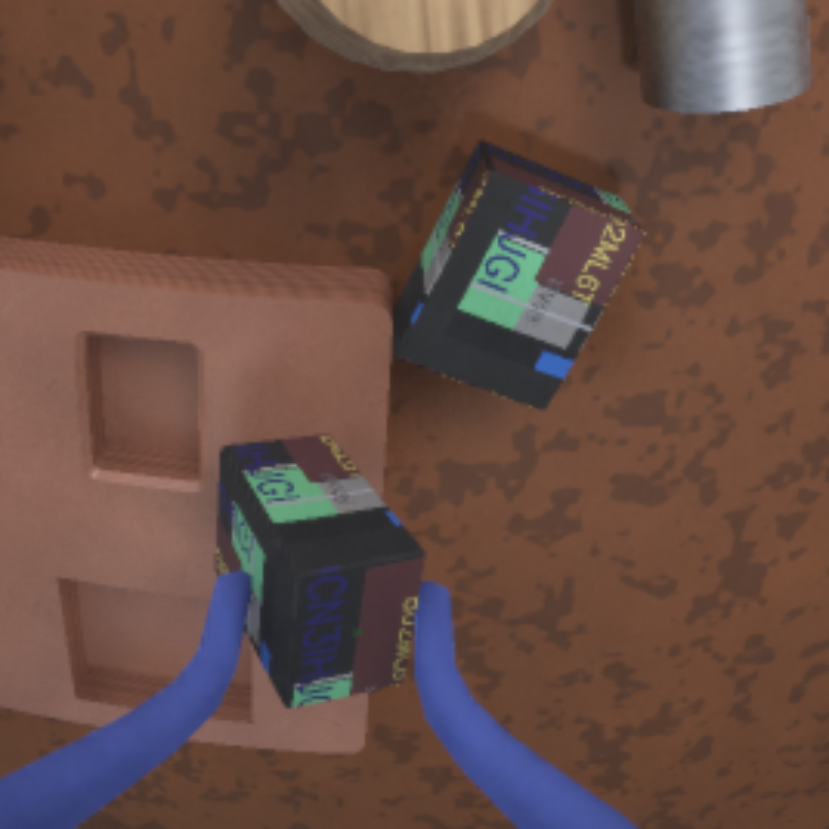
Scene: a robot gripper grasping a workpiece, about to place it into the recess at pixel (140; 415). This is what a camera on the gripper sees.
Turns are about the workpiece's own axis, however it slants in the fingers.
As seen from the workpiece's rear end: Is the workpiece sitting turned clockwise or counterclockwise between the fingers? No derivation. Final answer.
clockwise

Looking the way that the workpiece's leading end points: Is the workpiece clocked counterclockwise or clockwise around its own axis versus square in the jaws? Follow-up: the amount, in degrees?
clockwise, 3°
